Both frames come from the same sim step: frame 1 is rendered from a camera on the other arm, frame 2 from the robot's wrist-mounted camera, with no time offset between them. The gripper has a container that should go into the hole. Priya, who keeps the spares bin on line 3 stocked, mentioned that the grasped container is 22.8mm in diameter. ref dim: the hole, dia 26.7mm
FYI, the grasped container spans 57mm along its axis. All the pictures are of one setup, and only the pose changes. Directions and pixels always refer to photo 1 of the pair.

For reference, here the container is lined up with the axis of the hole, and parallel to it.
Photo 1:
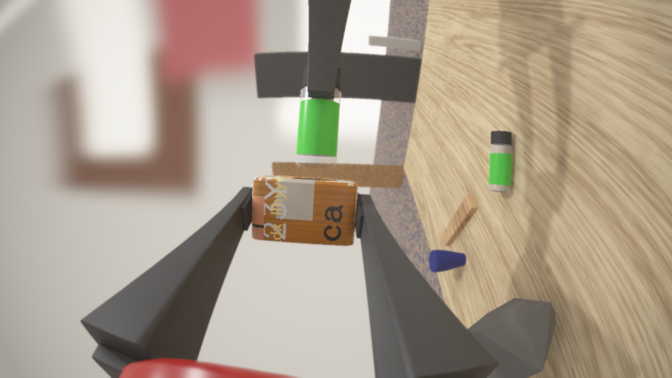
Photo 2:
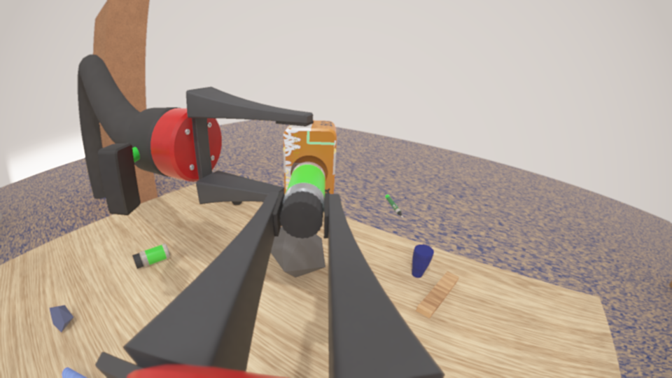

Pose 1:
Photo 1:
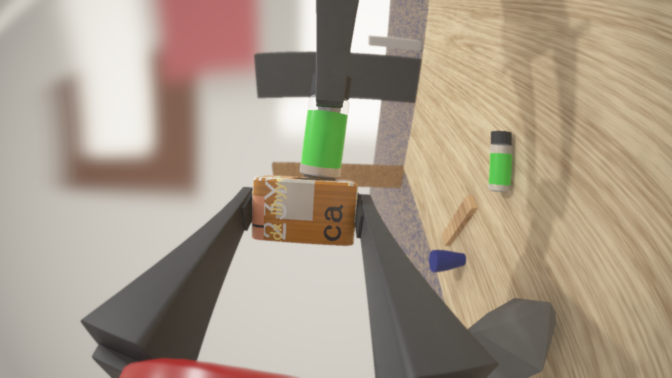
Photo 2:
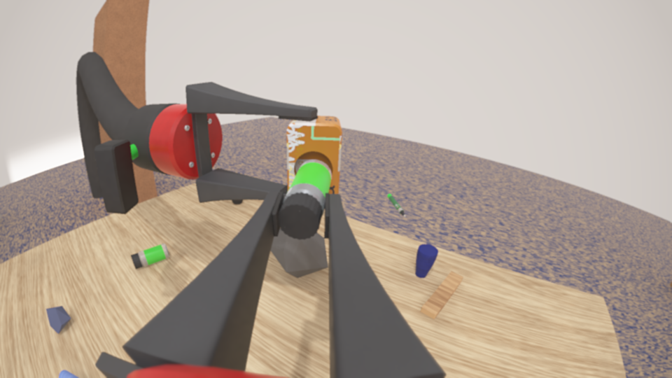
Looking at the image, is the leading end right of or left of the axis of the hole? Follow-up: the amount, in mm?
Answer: Right, 2 mm
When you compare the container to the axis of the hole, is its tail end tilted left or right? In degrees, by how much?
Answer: Right, 3°
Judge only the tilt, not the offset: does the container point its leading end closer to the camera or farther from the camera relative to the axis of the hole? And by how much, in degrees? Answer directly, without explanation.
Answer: Farther, 6°
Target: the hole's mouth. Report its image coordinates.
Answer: (315, 179)
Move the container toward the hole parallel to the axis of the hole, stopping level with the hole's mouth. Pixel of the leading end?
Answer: (319, 179)

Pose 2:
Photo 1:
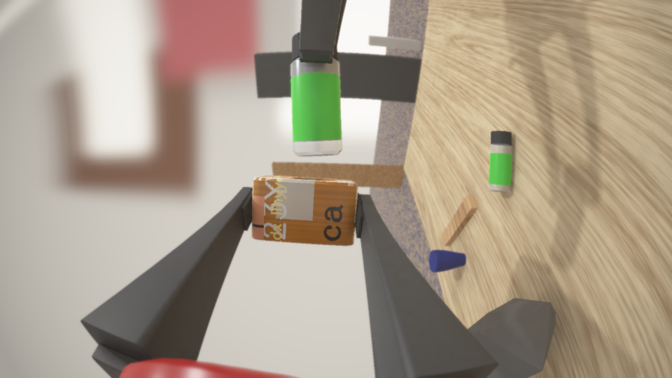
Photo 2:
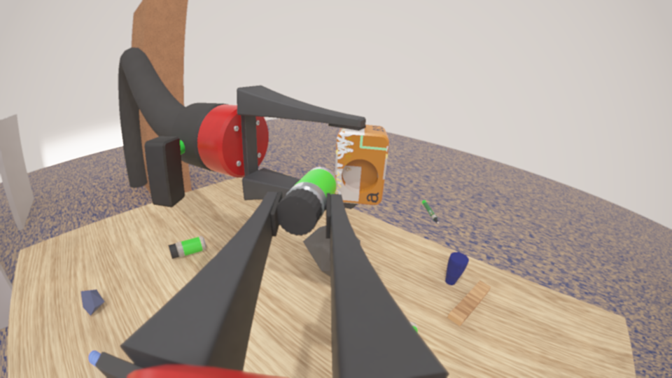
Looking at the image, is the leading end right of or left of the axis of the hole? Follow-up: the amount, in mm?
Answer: Right, 1 mm
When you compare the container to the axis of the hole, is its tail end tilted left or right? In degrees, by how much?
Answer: Left, 6°
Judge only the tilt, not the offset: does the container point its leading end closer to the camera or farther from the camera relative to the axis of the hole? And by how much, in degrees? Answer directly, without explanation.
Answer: Farther, 4°
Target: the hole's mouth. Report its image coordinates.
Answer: (315, 179)
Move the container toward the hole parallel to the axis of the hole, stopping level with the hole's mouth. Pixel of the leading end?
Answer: (316, 181)

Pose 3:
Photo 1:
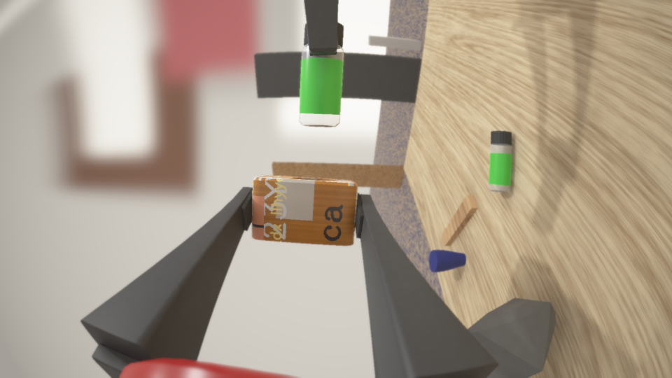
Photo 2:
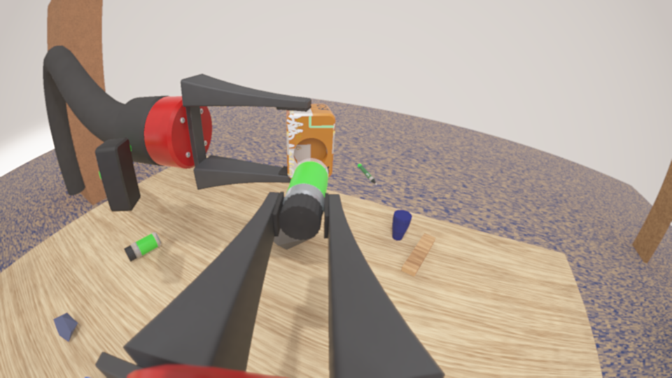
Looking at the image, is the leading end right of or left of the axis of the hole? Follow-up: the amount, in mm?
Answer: 0 mm
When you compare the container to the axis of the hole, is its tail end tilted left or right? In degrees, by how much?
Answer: Left, 2°
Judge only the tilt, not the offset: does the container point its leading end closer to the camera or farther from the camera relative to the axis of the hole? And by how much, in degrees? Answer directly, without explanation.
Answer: Farther, 12°
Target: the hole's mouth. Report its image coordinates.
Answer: (315, 179)
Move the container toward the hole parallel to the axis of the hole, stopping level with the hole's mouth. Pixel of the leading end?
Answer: (315, 179)

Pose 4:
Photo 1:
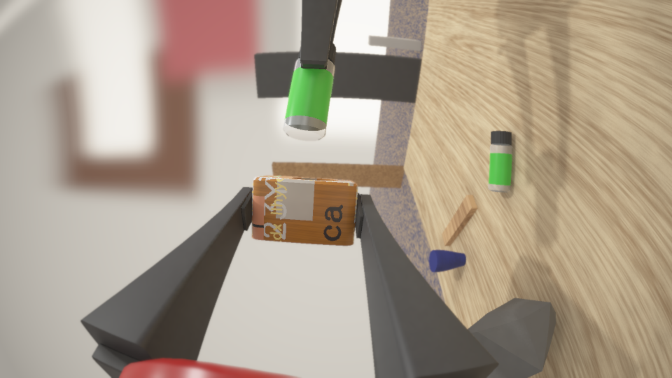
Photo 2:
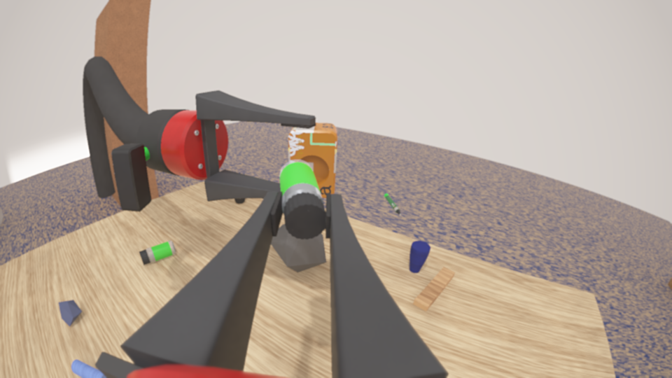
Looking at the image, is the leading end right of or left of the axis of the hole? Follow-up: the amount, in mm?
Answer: Left, 8 mm
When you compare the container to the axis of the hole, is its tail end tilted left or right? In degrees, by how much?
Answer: Right, 4°
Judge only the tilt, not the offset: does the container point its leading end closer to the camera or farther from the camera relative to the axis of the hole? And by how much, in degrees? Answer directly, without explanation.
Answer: Closer, 11°
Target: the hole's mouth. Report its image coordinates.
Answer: (315, 179)
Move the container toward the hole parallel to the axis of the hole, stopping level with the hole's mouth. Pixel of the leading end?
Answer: (300, 179)
